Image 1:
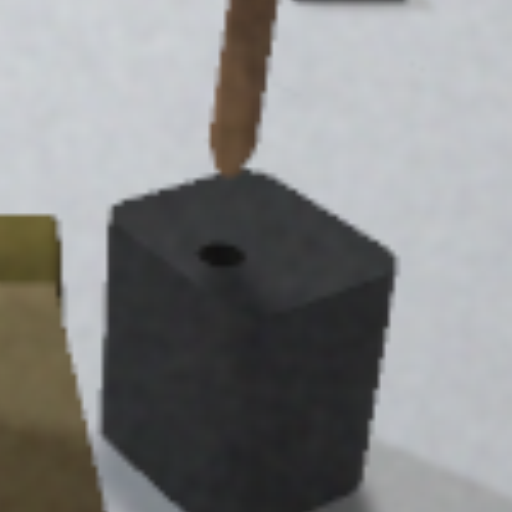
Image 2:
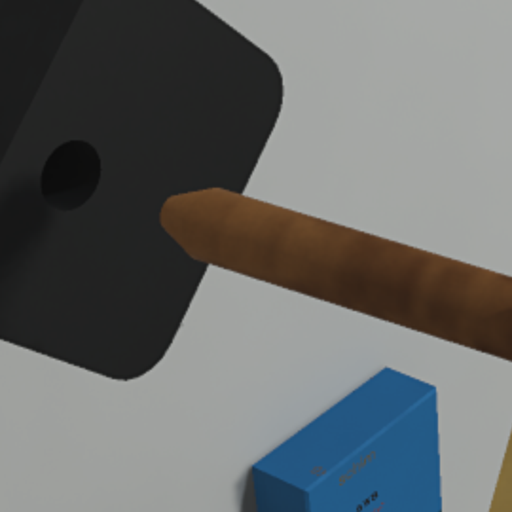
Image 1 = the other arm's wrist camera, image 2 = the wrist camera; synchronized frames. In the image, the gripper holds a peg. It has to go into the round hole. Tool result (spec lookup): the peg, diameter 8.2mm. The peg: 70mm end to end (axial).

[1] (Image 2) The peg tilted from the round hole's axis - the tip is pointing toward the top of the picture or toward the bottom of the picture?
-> Down

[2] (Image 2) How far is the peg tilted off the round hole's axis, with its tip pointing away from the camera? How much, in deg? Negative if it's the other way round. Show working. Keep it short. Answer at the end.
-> If it were straight, the peg would be seen about 47° from end-on
It's seen about 55° from end-on
Its tail end leans 55 - 47 = 8° further from the camera, so its tip points nearer to the camera
Answer: -8

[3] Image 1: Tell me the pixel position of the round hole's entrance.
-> (221, 255)

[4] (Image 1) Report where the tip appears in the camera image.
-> (228, 172)

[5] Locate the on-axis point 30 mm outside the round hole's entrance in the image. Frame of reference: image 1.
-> (234, 97)

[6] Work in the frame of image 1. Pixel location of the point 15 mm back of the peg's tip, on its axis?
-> (240, 88)

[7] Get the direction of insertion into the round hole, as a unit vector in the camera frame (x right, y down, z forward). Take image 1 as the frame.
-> [0.00, 0.88, 0.47]

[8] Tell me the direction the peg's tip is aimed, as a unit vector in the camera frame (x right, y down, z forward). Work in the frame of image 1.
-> [-0.09, 0.93, 0.36]

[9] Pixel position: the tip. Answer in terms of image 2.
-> (171, 212)

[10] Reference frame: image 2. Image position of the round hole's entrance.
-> (71, 175)

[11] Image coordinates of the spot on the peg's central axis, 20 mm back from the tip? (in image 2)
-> (327, 261)

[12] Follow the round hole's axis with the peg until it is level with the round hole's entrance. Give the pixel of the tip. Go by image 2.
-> (71, 174)

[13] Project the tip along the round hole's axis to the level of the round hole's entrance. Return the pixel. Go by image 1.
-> (221, 255)

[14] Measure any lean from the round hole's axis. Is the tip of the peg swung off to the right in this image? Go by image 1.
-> No.

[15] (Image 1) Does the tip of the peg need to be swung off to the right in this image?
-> Yes.
